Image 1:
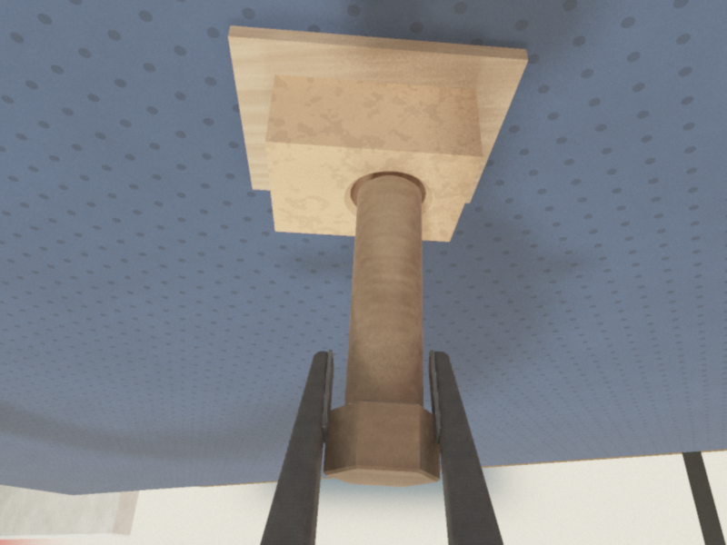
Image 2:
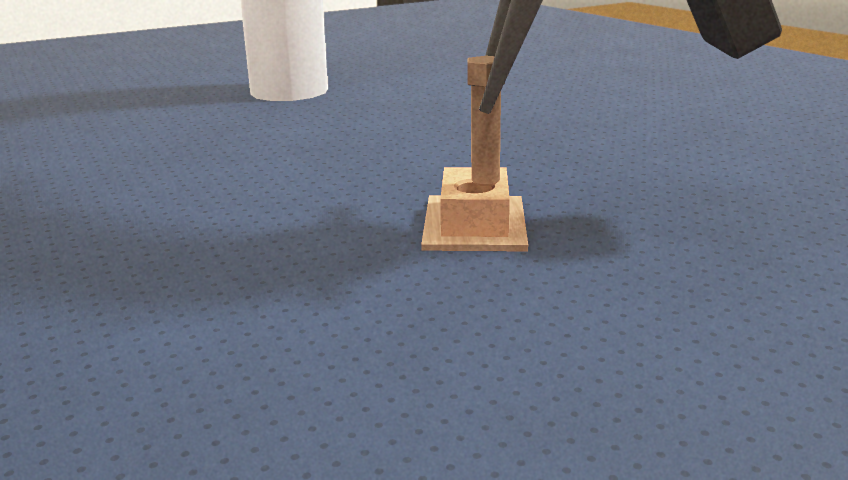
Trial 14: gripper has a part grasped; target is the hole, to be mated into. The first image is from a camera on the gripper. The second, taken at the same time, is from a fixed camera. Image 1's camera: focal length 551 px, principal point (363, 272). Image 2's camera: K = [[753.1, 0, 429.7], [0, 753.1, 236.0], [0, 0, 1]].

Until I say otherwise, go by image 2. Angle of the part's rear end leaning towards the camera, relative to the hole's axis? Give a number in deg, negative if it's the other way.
-1
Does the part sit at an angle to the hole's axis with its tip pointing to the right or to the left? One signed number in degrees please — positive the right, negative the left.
0
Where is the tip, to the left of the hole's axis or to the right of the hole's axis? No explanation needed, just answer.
Right
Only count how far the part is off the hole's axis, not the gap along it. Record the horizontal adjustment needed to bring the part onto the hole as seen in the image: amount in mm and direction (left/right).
5.7 mm left
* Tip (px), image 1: (389, 191)
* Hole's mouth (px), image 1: (388, 199)
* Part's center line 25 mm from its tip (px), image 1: (387, 287)
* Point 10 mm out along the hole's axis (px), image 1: (388, 234)
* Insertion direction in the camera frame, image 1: [0.02, -0.87, 0.49]
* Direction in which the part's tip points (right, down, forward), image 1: [0.04, -0.87, 0.48]
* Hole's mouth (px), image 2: (474, 185)
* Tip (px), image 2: (485, 182)
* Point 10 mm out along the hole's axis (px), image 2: (474, 167)
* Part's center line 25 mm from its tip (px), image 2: (485, 135)
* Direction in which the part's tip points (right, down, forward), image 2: [0.02, 0.92, 0.40]
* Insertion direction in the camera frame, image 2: [0.02, 0.91, 0.42]
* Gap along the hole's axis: 1.7 mm
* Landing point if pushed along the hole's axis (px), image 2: (485, 185)
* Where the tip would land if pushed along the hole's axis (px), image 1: (389, 185)
